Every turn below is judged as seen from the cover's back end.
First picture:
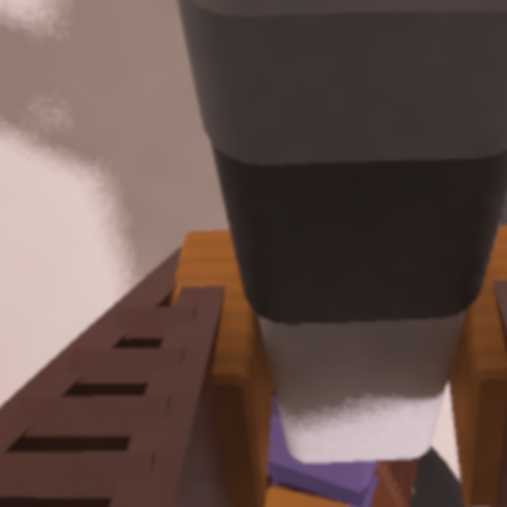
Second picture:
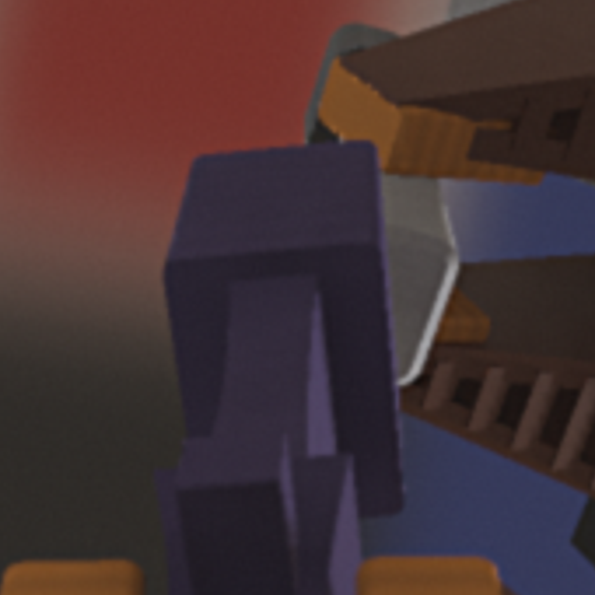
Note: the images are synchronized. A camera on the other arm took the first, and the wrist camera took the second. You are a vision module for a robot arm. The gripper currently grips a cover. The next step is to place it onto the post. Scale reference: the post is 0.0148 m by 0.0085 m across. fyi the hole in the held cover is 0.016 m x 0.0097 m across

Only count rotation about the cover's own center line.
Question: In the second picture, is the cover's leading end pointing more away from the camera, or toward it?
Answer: Away
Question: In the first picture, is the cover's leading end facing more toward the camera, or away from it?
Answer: Toward
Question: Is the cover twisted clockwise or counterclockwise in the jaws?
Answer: Counterclockwise
